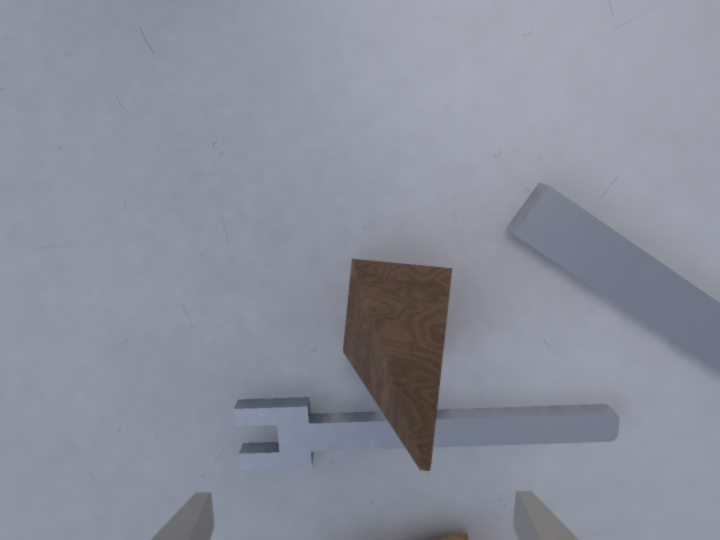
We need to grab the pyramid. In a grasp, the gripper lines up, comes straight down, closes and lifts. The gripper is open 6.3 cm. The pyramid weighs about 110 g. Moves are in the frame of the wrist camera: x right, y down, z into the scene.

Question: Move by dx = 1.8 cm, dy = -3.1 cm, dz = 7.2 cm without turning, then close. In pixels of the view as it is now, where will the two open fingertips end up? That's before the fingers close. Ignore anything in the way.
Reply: (323, 325) and (504, 324)

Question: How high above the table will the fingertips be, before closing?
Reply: 12.8 cm

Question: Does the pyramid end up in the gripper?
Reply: No
